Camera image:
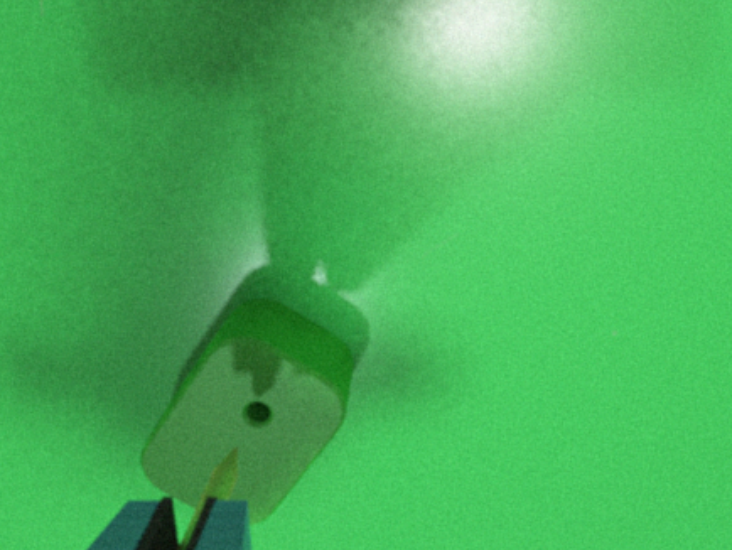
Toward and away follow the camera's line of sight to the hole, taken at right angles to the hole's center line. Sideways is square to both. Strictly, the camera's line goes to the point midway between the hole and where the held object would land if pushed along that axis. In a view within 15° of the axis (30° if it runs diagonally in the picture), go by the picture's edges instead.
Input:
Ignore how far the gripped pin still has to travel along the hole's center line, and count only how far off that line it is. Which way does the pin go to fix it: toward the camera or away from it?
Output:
Toward the camera, 1.2 mm.

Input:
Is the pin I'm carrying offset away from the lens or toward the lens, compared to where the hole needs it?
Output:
It's offset away from the lens.

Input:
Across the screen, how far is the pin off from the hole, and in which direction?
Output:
1.6 mm to the left

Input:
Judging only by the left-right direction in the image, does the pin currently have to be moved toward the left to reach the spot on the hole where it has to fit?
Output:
No

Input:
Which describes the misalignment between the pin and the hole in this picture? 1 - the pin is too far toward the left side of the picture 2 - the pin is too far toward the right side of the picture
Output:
1
